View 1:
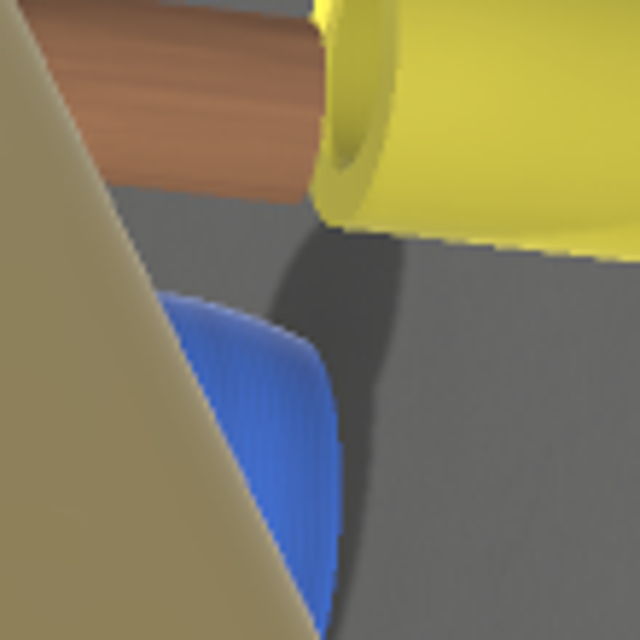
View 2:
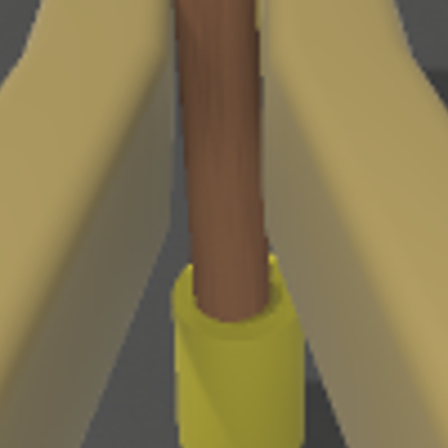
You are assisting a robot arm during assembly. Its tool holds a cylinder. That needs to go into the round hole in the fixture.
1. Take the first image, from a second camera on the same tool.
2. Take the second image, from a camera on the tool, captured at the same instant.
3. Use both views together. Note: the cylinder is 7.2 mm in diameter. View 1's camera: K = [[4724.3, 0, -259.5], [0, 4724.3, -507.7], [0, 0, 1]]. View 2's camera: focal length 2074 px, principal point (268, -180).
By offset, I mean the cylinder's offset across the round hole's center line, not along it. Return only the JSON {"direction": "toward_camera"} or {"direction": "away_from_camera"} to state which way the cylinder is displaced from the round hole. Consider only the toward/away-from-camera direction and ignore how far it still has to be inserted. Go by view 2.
{"direction": "toward_camera"}

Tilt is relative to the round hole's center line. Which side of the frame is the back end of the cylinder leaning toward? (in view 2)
Left

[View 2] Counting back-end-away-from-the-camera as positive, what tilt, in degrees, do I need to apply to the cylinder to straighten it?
-2 degrees

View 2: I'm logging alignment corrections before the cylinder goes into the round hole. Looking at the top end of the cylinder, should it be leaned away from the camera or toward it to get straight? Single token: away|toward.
toward

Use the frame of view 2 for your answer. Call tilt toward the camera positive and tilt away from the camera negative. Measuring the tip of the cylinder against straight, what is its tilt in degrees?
+2°
